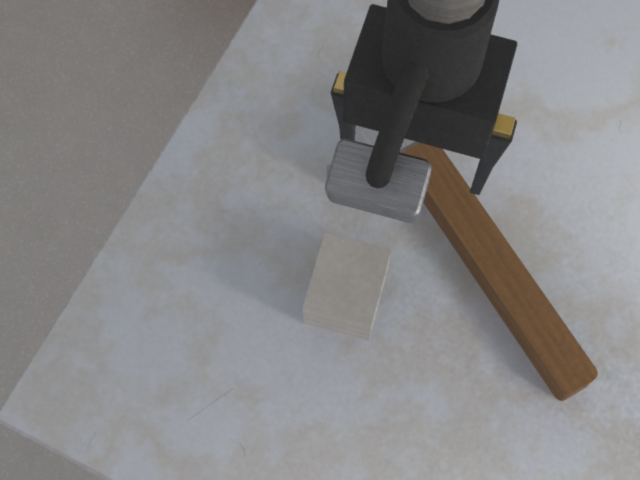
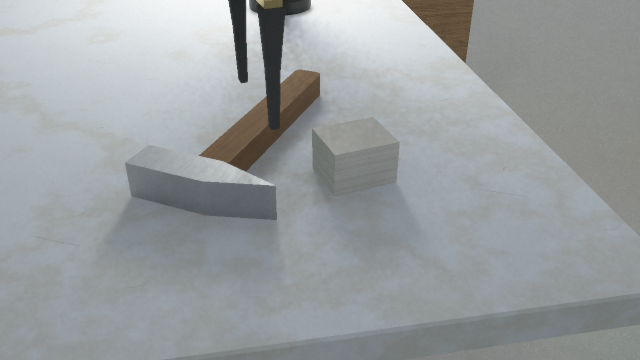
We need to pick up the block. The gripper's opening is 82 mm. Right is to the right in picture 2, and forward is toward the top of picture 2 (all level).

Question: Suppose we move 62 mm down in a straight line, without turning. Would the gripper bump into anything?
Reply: Yes
